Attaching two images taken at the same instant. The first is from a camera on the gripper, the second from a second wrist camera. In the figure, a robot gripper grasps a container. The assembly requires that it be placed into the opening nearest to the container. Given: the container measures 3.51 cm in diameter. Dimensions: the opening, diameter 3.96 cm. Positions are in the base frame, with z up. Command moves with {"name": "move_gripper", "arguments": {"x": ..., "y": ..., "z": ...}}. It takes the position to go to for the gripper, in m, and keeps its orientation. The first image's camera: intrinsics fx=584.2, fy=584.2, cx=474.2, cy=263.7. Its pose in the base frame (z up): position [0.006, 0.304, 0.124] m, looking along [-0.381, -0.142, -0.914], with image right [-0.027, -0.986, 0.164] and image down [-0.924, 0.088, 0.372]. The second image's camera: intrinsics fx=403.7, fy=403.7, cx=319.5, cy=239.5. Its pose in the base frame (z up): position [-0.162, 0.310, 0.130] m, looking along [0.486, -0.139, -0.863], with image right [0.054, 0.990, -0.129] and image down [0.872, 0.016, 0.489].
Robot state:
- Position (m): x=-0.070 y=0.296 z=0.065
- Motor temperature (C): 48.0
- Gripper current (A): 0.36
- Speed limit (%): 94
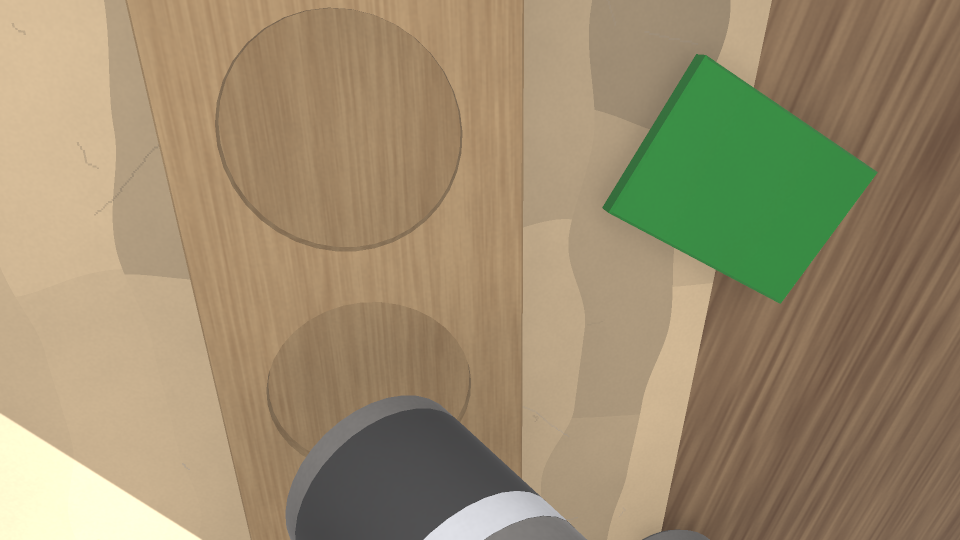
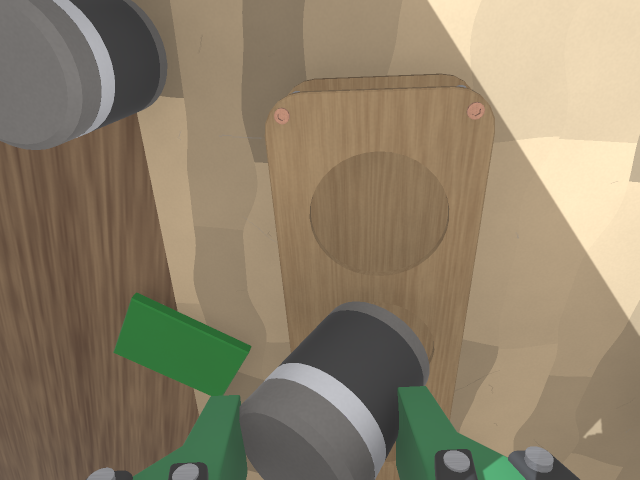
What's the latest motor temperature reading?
48.0 C
